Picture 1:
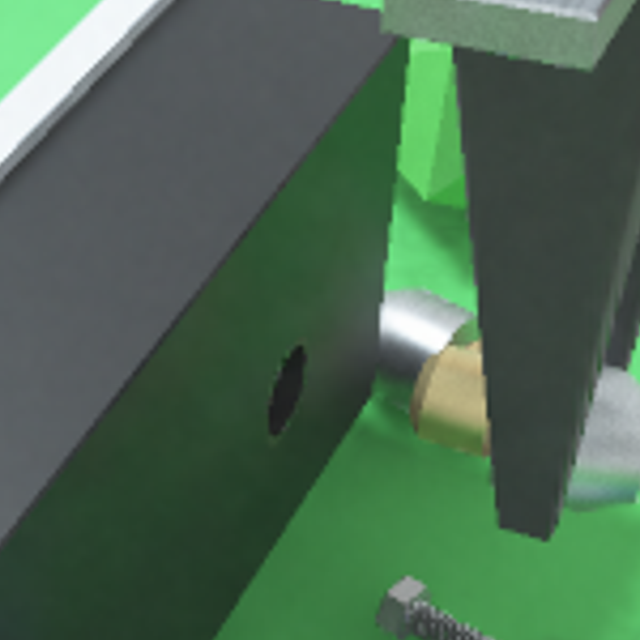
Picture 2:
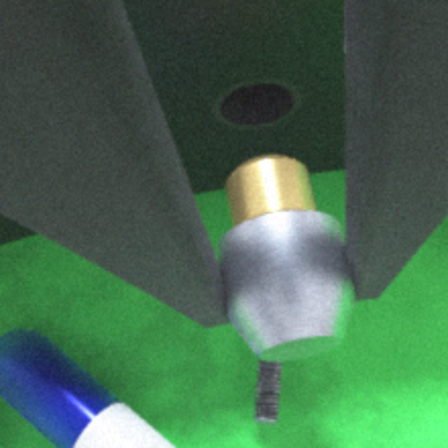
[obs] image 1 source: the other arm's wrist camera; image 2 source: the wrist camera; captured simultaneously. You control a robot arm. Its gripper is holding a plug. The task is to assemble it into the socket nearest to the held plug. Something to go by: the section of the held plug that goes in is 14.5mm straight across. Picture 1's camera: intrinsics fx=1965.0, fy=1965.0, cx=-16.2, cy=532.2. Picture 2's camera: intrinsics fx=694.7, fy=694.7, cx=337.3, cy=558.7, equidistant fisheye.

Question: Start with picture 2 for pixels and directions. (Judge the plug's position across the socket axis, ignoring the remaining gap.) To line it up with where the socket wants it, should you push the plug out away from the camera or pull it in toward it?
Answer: Push out
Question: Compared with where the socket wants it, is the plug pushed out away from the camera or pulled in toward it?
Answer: Pulled in
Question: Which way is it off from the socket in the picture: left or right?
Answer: Left
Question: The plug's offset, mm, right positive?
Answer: -0.7 mm
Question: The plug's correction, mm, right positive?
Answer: 0.7 mm
